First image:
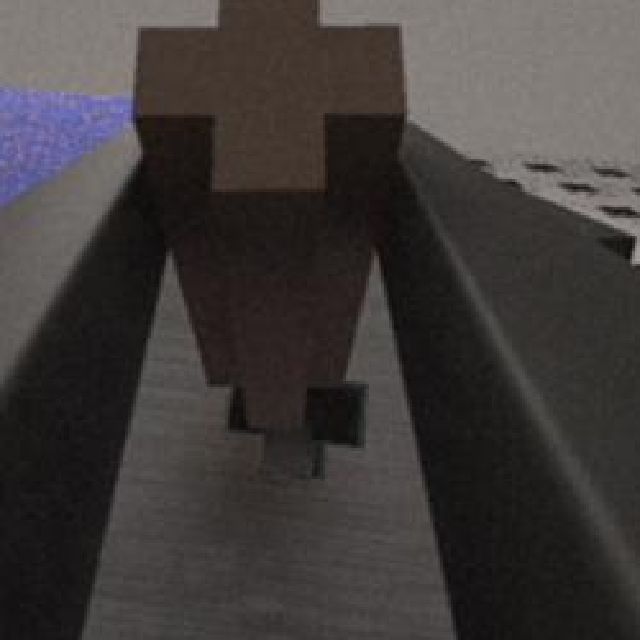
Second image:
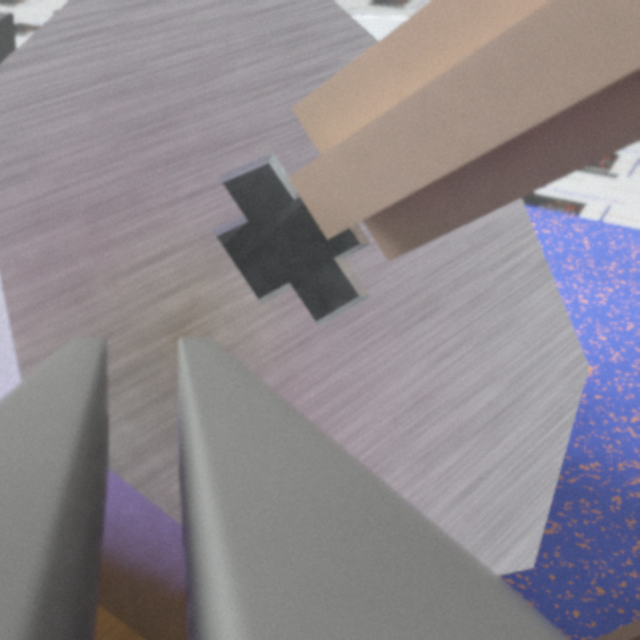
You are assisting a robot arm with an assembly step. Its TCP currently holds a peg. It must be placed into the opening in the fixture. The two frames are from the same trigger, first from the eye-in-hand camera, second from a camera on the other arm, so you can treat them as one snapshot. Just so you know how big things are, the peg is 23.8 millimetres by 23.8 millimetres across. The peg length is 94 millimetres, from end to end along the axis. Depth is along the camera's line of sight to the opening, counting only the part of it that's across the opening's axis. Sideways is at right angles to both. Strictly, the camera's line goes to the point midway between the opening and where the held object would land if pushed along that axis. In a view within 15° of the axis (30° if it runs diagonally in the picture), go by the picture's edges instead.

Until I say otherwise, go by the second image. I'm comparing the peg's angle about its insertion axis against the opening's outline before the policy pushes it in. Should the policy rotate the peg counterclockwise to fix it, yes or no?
No.
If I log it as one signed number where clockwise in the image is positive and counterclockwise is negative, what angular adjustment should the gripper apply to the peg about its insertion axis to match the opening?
6°
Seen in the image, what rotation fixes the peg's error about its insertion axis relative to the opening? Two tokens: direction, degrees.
clockwise 6
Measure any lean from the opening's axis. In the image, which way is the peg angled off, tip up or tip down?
Tip up
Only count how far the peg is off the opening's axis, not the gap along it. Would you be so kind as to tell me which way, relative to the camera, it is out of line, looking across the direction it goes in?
Toward the camera
